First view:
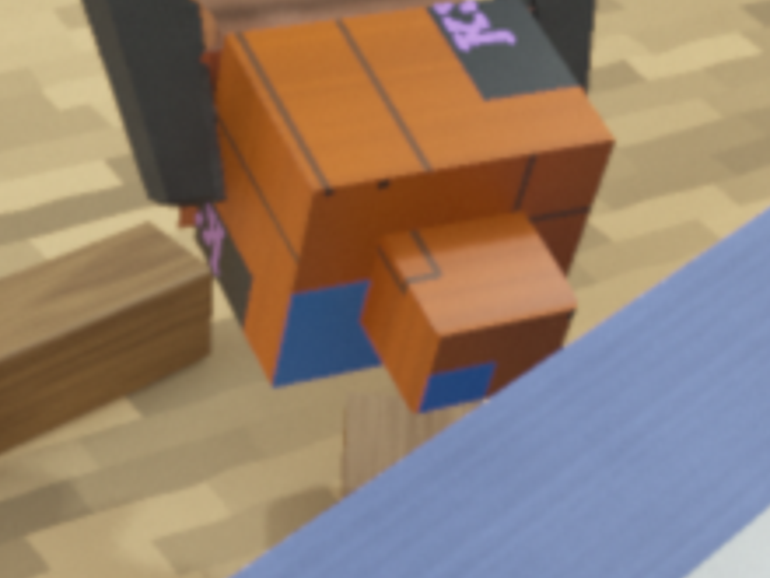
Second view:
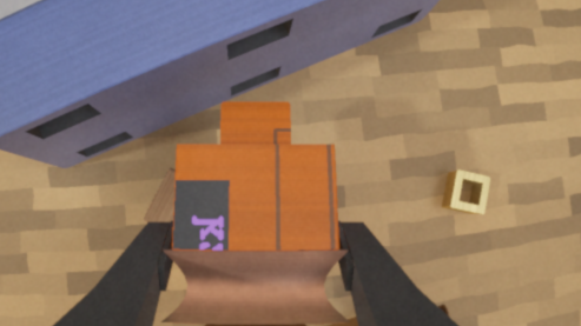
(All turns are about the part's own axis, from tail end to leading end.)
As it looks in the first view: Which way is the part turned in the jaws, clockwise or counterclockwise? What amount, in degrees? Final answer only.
0°
